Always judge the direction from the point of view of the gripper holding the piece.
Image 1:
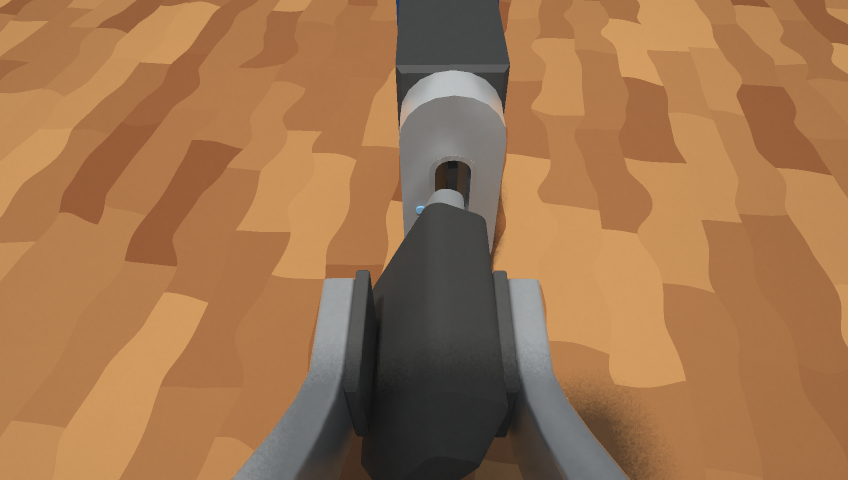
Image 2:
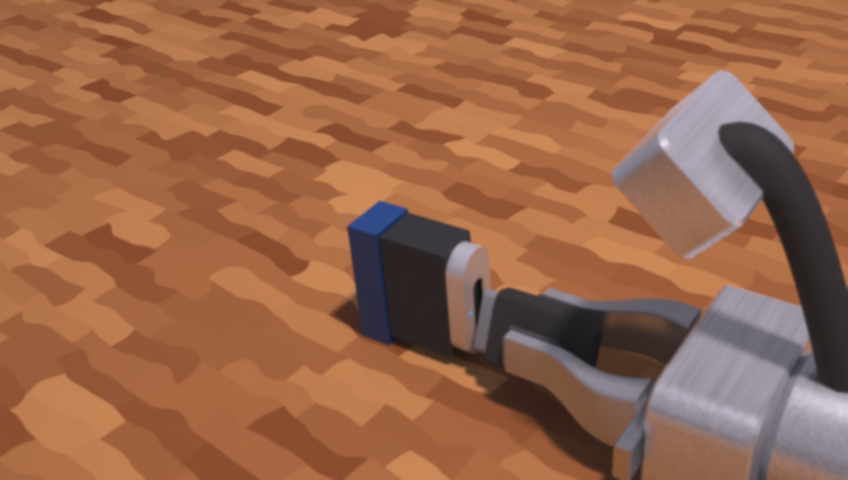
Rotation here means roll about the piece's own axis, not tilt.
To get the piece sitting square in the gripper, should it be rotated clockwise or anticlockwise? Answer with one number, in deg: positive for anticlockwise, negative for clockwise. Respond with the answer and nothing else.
25.2

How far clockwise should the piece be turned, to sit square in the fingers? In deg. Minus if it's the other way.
-25.2
